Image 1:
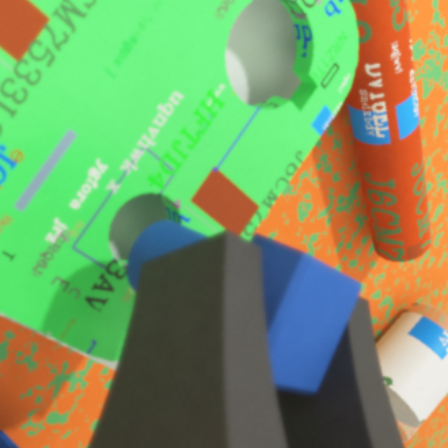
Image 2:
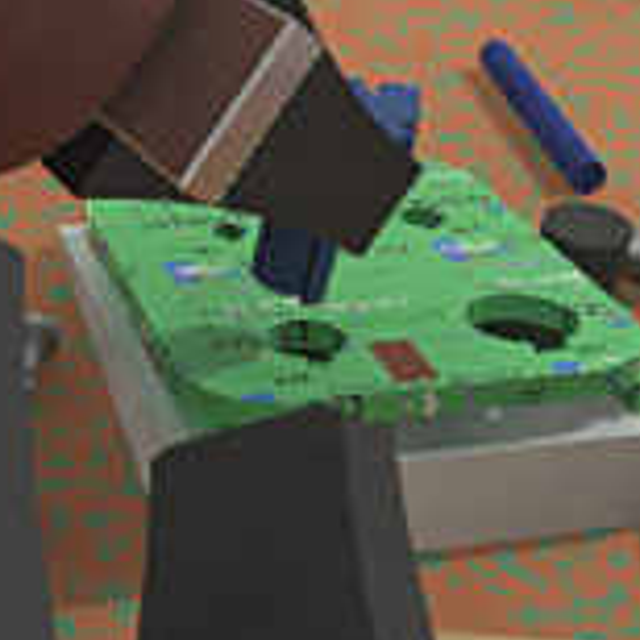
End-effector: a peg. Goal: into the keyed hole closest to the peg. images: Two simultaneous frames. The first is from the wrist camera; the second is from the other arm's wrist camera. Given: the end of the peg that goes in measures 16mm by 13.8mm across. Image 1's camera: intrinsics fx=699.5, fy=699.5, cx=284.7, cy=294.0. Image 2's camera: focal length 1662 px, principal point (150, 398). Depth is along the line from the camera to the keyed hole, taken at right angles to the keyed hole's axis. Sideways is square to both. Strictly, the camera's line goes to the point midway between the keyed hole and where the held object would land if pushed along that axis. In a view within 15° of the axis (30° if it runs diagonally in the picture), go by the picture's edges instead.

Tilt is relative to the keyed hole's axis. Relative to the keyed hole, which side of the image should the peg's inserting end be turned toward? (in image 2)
Right

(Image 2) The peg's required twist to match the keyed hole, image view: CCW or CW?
CW

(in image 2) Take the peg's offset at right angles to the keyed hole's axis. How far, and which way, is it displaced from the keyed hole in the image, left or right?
3.4 mm left

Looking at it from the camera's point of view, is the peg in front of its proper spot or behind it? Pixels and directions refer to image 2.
behind

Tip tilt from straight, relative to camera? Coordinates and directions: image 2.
8° away from the camera.
